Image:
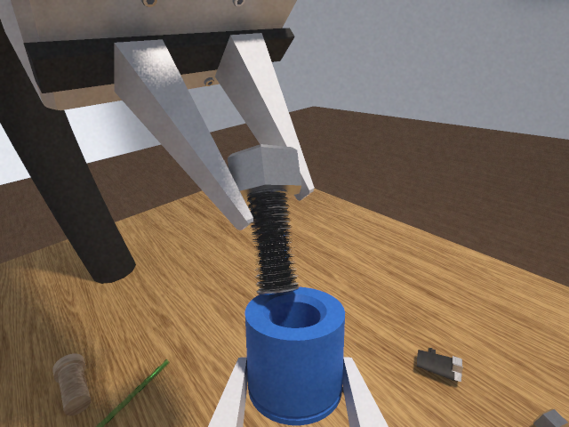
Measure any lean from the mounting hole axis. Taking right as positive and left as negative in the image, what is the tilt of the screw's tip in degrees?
6.1°
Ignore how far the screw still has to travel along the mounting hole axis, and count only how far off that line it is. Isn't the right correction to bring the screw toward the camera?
Yes
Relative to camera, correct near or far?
Near
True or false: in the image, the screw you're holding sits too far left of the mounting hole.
True
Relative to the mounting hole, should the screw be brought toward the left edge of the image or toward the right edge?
It should be brought toward the right edge.
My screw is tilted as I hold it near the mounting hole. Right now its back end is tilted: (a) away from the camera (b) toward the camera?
a
